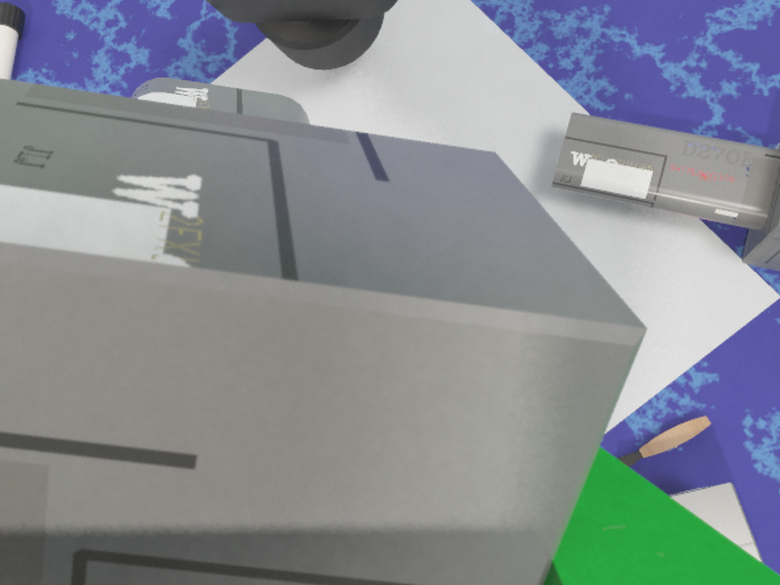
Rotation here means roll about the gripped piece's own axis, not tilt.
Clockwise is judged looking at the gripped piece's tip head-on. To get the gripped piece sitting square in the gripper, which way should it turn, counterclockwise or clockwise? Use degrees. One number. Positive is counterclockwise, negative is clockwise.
-9
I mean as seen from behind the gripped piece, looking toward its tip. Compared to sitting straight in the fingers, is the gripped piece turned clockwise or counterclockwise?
Clockwise
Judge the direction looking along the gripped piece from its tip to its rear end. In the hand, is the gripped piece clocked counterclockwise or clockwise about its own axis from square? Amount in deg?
Counterclockwise, 9 degrees
